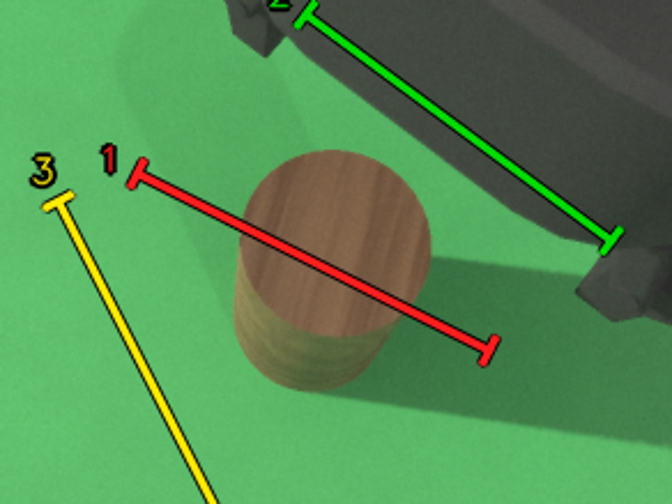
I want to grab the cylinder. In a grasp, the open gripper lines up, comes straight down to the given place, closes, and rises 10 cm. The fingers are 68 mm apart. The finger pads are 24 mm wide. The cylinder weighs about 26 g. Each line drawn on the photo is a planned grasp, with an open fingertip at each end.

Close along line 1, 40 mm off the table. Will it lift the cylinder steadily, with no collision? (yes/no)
yes
